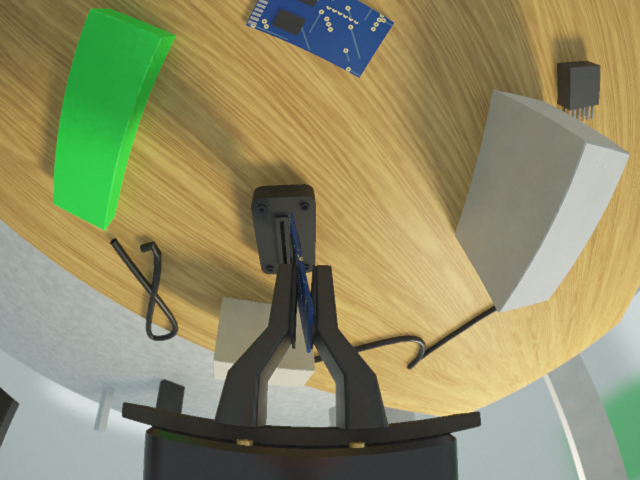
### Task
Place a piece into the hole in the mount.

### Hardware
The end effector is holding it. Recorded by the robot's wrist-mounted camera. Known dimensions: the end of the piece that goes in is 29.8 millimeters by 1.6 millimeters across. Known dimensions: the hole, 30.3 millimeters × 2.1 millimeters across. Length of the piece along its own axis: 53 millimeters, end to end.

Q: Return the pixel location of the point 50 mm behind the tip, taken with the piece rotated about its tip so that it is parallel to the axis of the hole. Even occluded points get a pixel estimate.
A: [293, 328]
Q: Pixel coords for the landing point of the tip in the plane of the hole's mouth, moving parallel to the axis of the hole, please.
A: [290, 225]
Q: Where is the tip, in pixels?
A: [291, 237]
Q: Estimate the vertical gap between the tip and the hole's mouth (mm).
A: 10 mm
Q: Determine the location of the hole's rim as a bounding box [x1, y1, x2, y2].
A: [279, 221, 287, 264]
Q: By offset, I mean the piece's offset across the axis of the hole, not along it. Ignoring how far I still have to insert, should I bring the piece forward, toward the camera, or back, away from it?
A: I should bring it back.
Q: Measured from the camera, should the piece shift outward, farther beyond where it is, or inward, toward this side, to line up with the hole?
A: Outward
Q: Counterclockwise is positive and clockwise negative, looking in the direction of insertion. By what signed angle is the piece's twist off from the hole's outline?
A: -2°
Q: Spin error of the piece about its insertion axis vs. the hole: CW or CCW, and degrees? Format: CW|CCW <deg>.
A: CW 2
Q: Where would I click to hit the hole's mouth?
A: [283, 244]
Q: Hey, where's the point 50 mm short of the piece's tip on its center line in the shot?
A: [308, 326]
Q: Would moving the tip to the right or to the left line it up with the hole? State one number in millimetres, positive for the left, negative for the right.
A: +4
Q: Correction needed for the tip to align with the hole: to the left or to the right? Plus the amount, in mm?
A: left, 4 mm
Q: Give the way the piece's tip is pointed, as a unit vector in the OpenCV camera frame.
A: [-0.20, -0.65, 0.74]
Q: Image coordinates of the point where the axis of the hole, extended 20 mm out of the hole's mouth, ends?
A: [283, 271]
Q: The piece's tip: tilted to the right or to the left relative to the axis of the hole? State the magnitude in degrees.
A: left, 6°
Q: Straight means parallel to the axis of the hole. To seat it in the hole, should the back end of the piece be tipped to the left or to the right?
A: left
